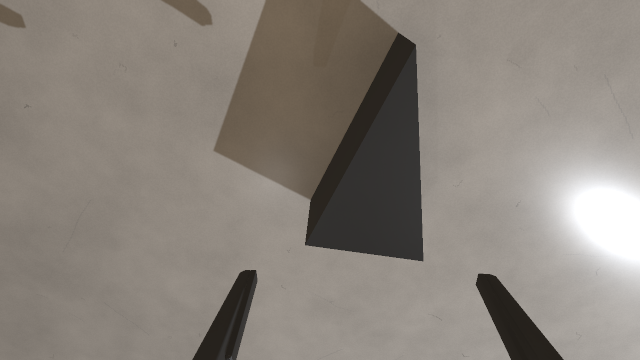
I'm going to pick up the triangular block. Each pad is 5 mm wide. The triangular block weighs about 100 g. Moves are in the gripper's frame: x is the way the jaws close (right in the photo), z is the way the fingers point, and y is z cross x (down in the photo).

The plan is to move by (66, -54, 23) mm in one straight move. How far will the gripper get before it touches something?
All the way

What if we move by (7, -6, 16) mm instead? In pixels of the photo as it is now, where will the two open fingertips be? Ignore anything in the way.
(283, 233) and (485, 235)

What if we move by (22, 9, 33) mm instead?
(325, 237) and (500, 239)

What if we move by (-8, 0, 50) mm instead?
(261, 198) and (421, 199)

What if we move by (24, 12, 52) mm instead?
(330, 220) and (485, 221)

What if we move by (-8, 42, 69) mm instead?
(273, 246) and (404, 248)
